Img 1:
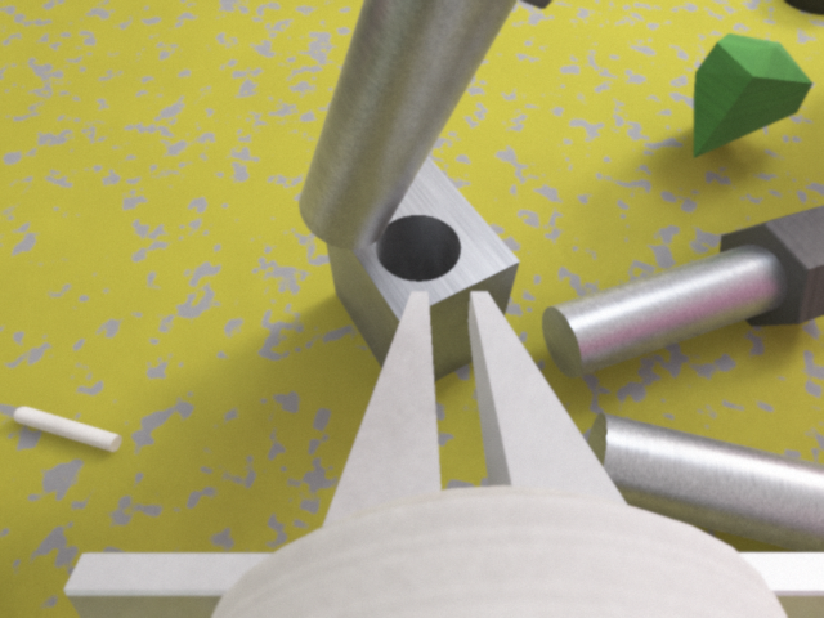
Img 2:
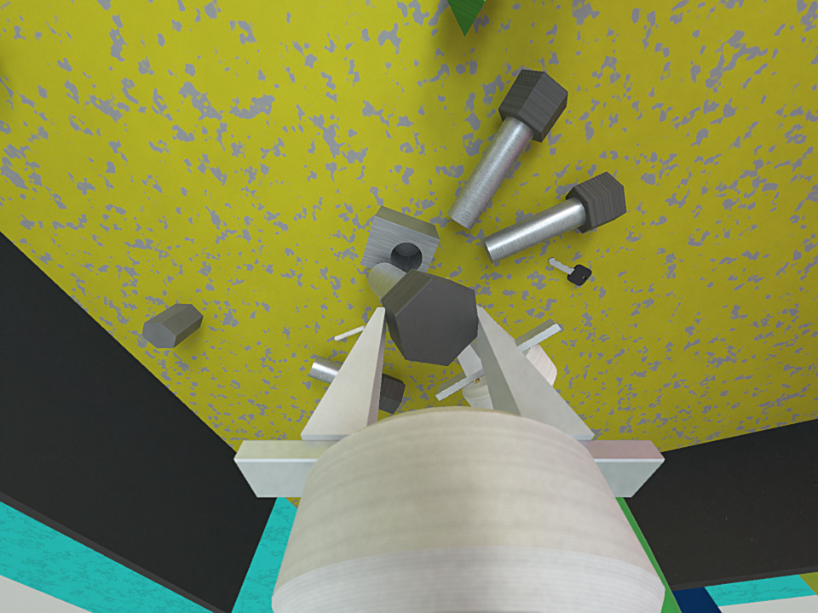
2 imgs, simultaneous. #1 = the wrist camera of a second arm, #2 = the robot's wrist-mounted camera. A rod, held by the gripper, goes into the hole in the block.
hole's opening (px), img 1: (418, 246)
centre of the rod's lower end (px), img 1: (343, 211)
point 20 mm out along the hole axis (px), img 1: (419, 201)
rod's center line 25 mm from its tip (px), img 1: (369, 153)
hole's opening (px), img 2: (406, 258)
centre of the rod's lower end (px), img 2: (384, 278)
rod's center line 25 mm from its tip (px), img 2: (391, 285)
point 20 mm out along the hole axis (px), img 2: (405, 266)
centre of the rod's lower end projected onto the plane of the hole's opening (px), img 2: (385, 272)
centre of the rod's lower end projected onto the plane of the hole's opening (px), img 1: (348, 242)
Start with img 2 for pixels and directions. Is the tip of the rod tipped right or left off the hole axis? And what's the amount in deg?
16.4° left
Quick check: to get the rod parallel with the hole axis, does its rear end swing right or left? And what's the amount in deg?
16.4° left
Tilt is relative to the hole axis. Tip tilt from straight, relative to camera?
13.6° away from the camera.
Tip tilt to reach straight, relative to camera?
13.6° toward the camera.
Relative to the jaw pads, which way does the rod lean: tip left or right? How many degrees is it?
17.9° left
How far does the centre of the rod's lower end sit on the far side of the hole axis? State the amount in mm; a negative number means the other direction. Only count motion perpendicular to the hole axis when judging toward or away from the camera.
15
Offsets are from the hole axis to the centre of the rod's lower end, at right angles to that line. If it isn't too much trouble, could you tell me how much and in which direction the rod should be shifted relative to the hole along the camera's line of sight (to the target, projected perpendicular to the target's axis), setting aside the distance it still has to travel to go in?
15 mm toward the camera
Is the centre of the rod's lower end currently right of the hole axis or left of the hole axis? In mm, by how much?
15 mm left
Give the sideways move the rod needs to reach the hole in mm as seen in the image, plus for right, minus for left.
+15 mm
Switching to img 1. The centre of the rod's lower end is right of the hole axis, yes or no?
no
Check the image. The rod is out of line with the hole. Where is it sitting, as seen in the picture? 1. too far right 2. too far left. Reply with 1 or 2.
2
